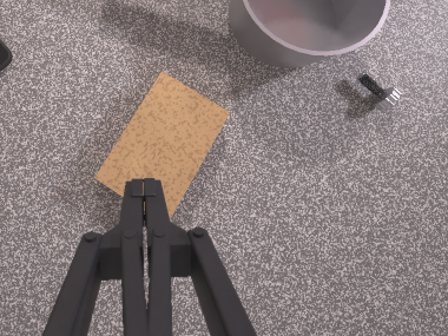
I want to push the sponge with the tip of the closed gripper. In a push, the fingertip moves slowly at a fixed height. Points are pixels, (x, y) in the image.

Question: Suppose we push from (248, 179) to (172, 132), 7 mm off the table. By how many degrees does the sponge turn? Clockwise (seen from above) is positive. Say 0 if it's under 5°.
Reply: -17
